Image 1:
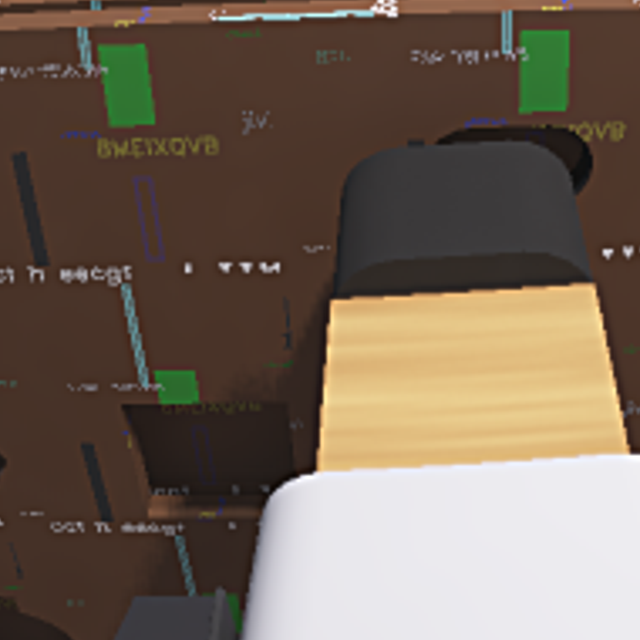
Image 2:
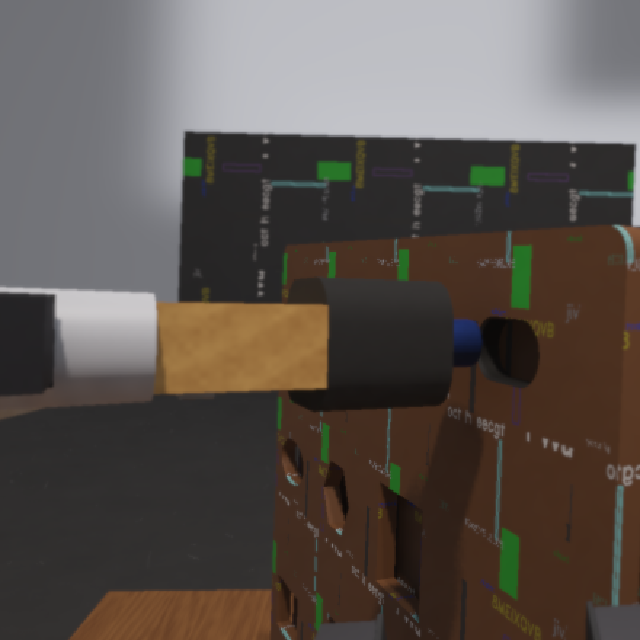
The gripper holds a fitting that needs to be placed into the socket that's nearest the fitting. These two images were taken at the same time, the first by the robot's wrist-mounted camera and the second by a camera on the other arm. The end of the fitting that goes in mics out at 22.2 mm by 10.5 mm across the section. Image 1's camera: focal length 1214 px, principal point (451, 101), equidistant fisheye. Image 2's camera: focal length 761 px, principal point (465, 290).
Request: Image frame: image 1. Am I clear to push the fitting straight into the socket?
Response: No. Roll the fitting 3° clockwise, as seen from its rear end. Shift the fitting 8.4 mm right and 2.4 mm farther from the camera. Then slide it straight in.
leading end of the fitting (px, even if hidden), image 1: (456, 187)
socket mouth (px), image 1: (508, 168)
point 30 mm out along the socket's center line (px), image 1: (530, 283)
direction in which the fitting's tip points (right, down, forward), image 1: [-0.03, -0.47, 0.88]
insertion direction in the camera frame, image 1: [-0.06, -0.47, 0.88]
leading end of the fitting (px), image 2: (460, 341)
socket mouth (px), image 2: (505, 351)
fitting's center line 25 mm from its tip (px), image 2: (356, 342)
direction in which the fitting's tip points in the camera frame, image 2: [0.89, 0.03, 0.46]
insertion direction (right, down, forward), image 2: [0.87, 0.03, 0.48]
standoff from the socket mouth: 7.0 mm
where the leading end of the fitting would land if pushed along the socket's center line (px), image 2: (486, 341)
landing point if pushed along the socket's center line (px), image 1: (453, 163)
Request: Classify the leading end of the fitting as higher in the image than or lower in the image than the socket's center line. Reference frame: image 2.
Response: higher
